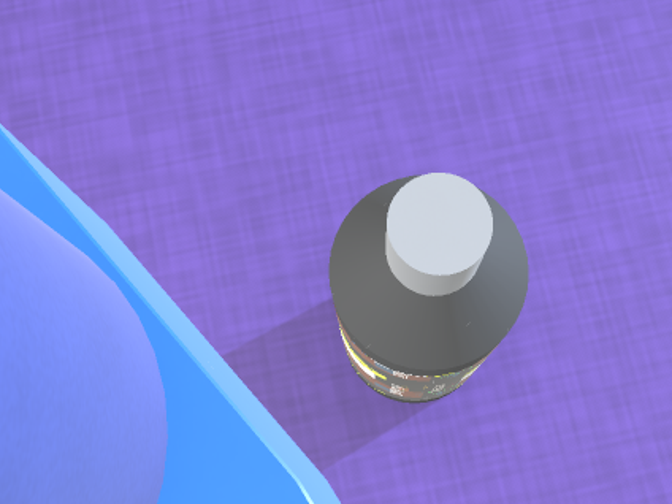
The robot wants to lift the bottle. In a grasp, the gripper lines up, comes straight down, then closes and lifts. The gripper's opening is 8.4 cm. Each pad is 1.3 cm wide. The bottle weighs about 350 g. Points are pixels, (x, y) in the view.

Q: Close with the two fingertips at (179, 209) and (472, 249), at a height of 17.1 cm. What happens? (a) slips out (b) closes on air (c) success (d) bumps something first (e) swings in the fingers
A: d
